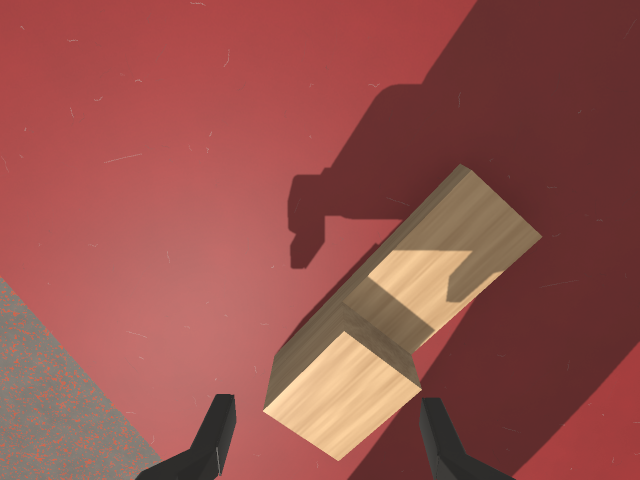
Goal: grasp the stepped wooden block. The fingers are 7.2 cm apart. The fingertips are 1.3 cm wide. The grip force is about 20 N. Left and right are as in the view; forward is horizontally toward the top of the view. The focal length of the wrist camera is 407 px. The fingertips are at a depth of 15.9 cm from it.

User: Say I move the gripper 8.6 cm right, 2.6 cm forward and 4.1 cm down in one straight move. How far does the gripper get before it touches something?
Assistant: About 5.5 cm
